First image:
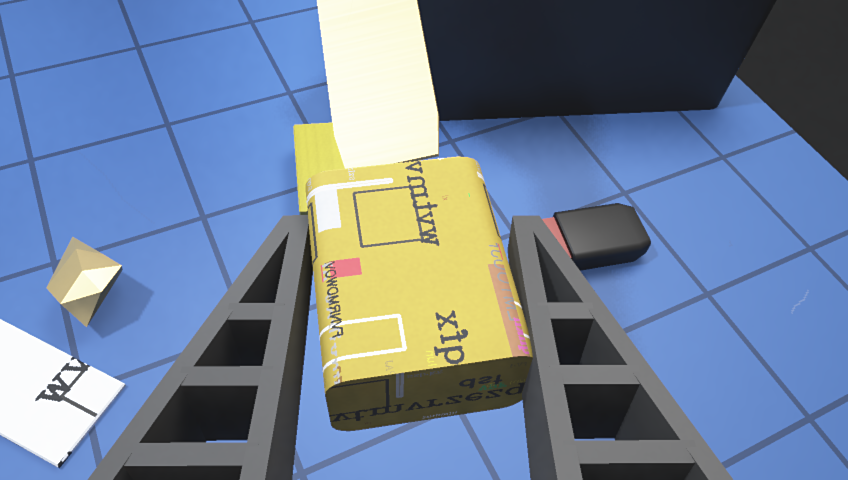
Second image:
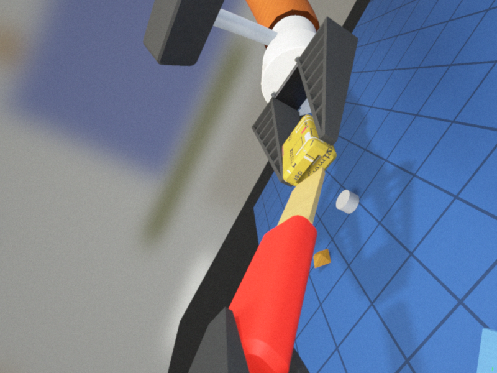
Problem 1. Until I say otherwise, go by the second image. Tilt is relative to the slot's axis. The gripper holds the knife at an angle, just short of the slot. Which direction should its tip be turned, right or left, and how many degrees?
Left, 11.3 degrees
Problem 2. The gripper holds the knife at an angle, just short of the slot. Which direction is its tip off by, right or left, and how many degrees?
Right, 11.3 degrees
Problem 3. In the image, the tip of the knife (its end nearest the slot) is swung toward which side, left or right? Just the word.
right
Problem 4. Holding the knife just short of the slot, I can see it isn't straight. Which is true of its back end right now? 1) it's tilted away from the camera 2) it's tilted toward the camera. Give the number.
2
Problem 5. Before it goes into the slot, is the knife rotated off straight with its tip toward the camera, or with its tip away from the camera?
It's rotated with its tip away from the camera.
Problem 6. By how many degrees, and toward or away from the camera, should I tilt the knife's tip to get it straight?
11.3 degrees, toward the camera.
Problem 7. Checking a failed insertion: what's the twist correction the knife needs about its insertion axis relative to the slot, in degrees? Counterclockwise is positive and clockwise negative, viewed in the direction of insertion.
13.9°
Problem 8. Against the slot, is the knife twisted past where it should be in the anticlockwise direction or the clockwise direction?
clockwise
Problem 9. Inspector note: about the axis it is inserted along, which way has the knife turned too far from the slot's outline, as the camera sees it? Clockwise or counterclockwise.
clockwise
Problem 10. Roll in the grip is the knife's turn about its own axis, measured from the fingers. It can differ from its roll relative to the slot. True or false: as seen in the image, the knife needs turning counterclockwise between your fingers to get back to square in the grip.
True
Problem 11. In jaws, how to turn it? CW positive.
-8.7°
